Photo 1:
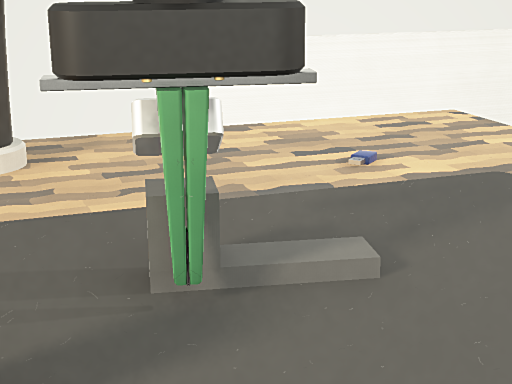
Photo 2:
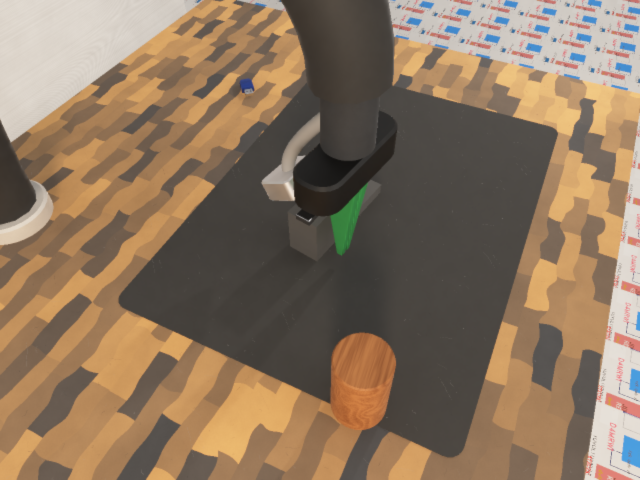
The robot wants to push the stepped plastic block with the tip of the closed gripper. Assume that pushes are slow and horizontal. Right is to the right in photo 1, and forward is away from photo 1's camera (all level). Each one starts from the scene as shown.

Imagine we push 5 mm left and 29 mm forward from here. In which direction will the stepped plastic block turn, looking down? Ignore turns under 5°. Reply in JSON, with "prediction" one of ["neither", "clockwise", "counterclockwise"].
{"prediction": "clockwise"}

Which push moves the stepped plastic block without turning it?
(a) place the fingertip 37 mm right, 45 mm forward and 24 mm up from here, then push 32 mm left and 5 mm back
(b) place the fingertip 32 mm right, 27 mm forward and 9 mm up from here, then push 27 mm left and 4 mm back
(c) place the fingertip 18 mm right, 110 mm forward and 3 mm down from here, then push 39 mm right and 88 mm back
(a)

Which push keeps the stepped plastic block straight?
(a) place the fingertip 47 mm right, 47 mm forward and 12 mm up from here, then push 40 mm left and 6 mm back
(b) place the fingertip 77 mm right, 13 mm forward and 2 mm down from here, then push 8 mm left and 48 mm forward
(a)

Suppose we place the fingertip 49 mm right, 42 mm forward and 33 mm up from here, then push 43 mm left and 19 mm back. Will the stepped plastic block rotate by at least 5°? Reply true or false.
true

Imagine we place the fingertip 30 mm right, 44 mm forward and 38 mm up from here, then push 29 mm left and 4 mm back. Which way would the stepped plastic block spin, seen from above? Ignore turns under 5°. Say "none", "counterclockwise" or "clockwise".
none

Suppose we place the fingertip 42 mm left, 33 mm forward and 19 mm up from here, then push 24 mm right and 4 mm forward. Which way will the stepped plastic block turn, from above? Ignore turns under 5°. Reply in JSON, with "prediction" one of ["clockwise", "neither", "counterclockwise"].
{"prediction": "neither"}

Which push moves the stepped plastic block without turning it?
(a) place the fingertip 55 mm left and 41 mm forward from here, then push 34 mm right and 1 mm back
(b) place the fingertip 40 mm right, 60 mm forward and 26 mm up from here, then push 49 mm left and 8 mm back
(a)

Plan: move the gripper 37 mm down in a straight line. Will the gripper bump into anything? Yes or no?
Yes

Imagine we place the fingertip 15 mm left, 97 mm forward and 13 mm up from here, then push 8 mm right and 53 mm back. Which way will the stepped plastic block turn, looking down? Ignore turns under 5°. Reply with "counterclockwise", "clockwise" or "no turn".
counterclockwise

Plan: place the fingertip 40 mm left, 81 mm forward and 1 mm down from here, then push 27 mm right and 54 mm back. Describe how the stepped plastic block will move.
It slides, and turns counterclockwise by about 25° (seen from above).

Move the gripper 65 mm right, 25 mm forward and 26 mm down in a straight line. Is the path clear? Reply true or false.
false

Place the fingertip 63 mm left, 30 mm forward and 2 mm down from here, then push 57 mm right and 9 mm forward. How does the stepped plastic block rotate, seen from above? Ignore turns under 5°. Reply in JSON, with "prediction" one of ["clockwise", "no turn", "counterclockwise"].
{"prediction": "no turn"}

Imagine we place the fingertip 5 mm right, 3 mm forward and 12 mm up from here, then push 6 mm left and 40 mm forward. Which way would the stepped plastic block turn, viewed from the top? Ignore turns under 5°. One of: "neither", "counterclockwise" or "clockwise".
clockwise

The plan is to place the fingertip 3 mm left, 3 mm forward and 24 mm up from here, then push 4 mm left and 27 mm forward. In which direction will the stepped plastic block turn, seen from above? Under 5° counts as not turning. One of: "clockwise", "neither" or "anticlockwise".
clockwise
